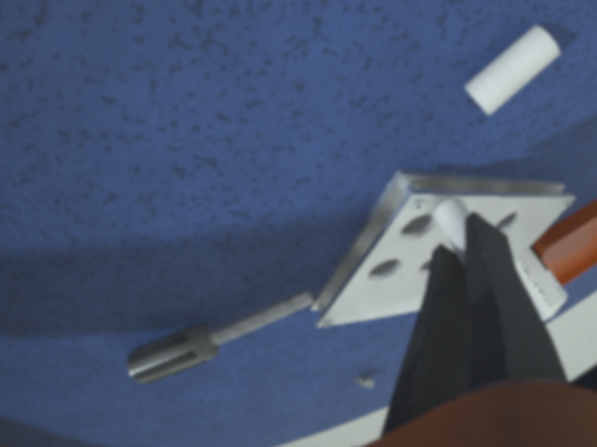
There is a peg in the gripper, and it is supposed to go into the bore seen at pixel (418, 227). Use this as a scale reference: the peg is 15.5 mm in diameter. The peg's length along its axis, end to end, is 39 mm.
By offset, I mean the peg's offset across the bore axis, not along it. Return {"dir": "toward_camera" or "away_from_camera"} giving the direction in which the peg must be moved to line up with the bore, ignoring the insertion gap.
{"dir": "away_from_camera"}
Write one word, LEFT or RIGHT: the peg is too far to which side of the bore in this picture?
RIGHT
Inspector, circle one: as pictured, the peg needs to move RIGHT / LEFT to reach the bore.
Left
